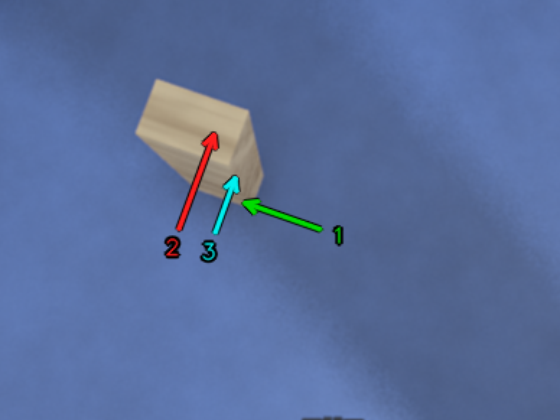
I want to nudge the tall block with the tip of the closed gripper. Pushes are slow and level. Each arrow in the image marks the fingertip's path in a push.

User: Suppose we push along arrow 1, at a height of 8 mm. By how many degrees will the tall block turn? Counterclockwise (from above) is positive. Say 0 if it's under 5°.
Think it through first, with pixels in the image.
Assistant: The push goes from (319, 229) to (245, 203).
In the image, it goes mostly left.
The center of mass is at (215, 159). Projected to the push's height, it's at (228, 179).
The push's line passes below the center of mass.
Pushing left, below the center of mass, turns it clockwise.
Answer: -7
